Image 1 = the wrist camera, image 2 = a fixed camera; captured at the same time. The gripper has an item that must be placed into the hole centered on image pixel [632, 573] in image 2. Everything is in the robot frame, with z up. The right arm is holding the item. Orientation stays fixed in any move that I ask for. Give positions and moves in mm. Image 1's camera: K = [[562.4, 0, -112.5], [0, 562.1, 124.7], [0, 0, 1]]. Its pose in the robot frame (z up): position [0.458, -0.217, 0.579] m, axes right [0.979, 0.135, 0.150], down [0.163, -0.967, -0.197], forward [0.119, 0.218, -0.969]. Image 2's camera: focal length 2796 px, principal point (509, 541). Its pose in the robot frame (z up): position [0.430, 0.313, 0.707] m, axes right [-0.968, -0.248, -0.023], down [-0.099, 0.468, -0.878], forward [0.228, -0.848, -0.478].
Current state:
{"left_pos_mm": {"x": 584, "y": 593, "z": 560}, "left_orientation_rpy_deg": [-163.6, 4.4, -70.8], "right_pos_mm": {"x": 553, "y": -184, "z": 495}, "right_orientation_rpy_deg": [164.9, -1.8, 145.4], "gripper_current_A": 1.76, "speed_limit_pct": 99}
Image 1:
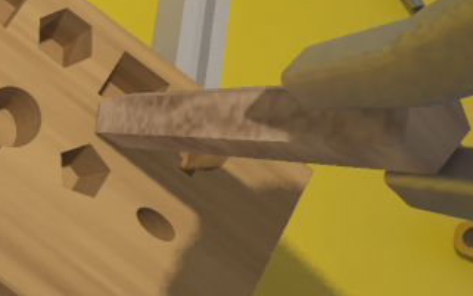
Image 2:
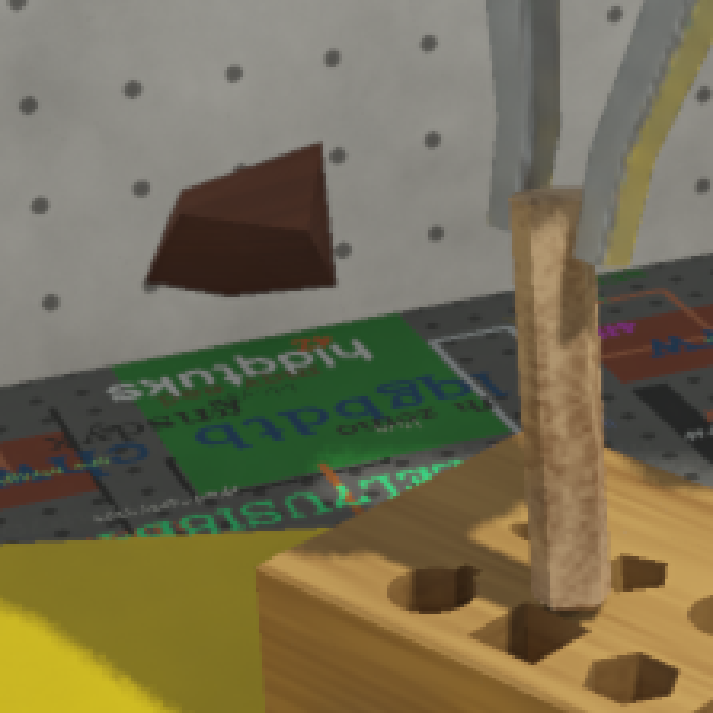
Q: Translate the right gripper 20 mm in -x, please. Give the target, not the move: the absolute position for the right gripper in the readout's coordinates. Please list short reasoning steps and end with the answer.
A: Now at {"x": 553, "y": -184, "z": 495}
Move by {"x": -20, "y": 0, "z": 0}
x: 553 - 20 = 533
y: -184 + 0 = -184
z: 495 + 0 = 495
Final answer: {"x": 533, "y": -184, "z": 495}
